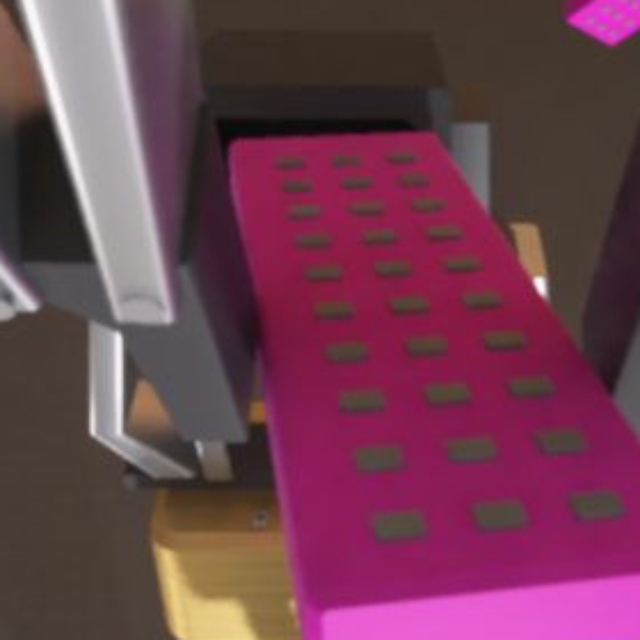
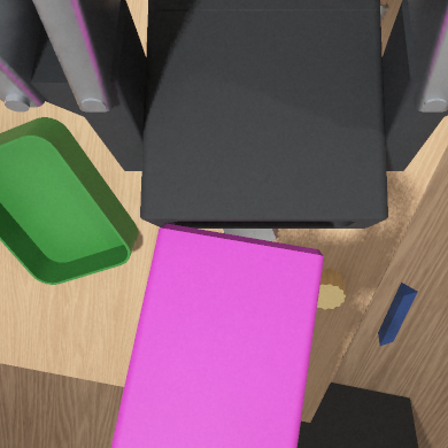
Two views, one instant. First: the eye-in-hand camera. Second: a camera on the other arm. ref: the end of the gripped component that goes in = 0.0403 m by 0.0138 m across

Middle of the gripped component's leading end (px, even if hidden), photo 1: (334, 168)
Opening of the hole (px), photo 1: (308, 162)
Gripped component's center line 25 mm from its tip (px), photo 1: (353, 215)
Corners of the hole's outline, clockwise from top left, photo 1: (194, 118), (419, 118), (418, 205), (200, 205)
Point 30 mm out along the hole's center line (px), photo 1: (298, 205)
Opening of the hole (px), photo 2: (264, 224)
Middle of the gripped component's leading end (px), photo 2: (242, 239)
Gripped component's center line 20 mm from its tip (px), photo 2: (228, 321)
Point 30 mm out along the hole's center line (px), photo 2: (264, 348)
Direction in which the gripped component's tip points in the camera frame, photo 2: [0.17, -0.95, 0.25]
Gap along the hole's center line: 4 mm
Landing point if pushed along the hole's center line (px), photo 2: (242, 224)
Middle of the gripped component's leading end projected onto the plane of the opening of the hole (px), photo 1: (335, 163)
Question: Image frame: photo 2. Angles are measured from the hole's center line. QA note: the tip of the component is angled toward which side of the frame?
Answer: Right
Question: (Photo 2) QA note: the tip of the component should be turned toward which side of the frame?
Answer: Left
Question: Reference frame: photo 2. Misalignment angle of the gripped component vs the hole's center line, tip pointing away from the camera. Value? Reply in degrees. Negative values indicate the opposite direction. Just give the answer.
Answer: 5
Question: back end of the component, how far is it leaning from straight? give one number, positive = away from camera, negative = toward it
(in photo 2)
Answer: -5°
